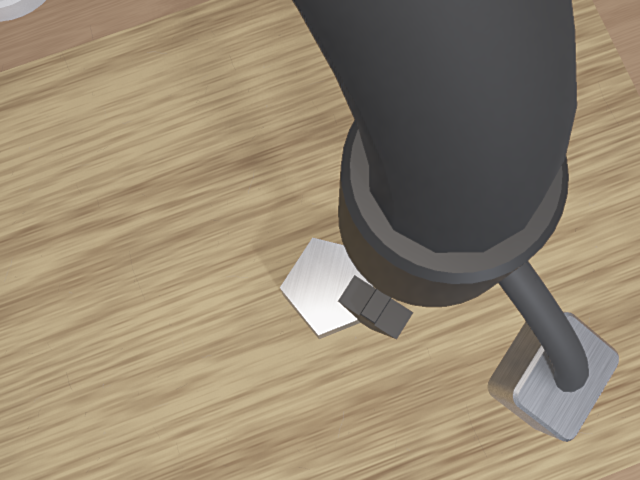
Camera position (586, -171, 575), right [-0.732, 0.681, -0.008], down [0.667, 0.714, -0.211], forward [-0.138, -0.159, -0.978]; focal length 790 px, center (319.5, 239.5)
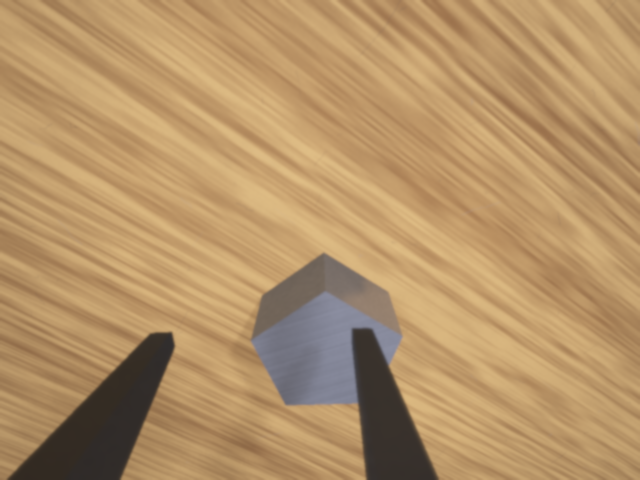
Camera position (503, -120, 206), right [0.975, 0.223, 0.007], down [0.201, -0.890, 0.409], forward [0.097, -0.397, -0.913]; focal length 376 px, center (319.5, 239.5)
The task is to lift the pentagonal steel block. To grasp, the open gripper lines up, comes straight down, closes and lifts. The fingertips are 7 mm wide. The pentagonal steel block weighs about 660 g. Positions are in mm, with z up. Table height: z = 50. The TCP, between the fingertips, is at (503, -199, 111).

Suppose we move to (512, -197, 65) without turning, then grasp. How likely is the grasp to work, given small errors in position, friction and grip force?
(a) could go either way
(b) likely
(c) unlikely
c
